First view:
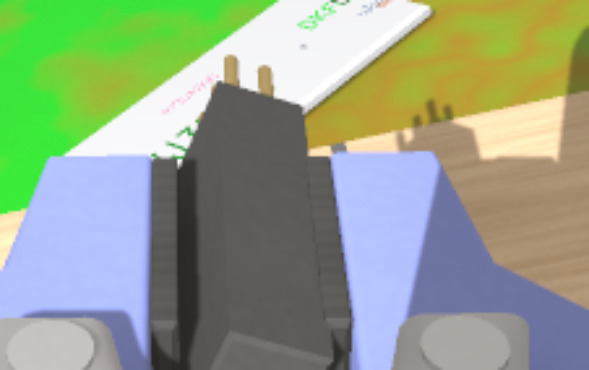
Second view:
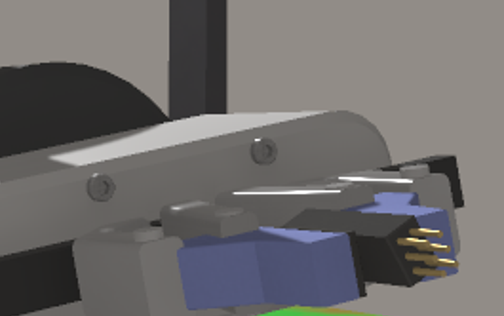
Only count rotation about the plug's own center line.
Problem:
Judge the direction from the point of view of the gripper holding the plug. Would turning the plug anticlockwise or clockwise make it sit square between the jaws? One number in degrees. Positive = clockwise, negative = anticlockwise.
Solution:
-21

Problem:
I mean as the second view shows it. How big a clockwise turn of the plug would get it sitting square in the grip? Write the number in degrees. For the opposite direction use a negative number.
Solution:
21

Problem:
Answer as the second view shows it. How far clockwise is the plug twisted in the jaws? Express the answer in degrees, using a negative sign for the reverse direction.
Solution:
-21
